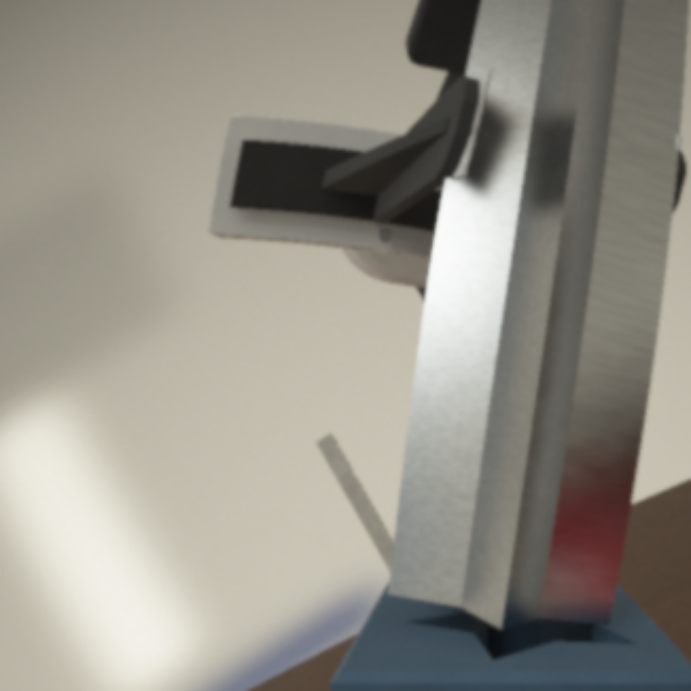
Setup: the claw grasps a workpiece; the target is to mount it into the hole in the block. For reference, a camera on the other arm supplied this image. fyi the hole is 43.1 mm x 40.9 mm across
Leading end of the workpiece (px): [499, 601]
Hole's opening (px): [527, 621]
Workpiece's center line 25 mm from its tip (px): [518, 467]
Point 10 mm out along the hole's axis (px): [528, 569]
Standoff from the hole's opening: 4 mm
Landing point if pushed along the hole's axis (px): [498, 619]

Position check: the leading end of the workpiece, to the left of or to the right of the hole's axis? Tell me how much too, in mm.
Left, 5 mm

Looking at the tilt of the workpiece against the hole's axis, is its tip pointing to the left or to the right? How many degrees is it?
Left, 8°

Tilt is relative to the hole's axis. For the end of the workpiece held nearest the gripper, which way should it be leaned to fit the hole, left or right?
left

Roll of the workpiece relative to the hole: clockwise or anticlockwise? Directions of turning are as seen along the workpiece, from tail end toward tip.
Anticlockwise

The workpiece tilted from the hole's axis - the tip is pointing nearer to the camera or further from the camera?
Nearer

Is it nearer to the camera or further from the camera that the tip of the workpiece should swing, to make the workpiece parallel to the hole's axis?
Further
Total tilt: 8°
